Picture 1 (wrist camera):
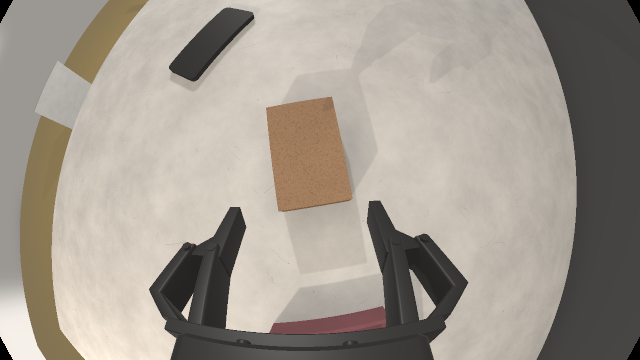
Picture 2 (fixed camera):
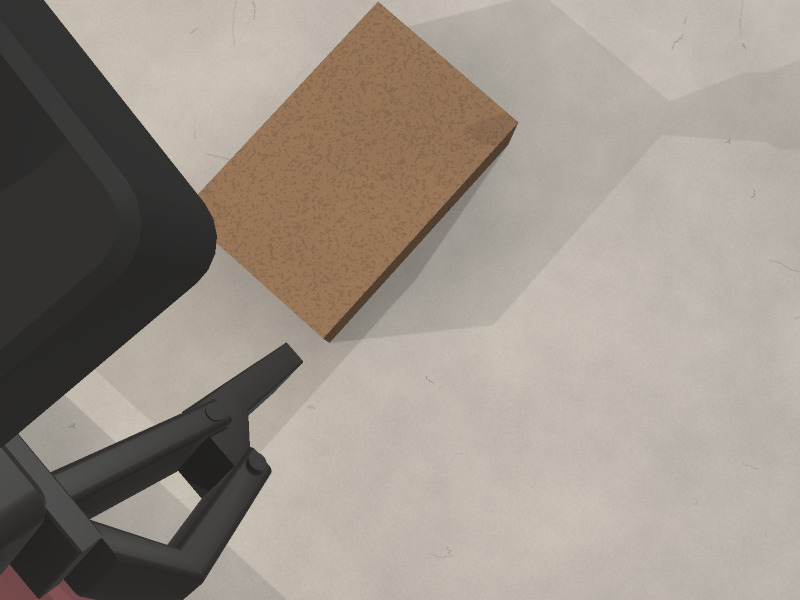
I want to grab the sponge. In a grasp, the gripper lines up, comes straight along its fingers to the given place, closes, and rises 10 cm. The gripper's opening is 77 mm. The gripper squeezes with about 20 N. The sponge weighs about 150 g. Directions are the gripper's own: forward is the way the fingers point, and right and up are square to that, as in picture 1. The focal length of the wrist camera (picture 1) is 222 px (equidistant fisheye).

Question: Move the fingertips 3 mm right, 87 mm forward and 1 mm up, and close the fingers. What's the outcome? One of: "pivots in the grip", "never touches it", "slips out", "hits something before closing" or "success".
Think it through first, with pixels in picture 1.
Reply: Open fingertips: (270, 156) and (351, 152)
Their height above the table: 19 mm
Way in: clear.
The fingers overlap it by 19 mm from their tips.
Width at the pads: 67 mm
Once gripped, the pads press on it about 5° from head-on.
Weight: about 150 g
Center of mass: (307, 153)
The pads can hold that.
Answer: success
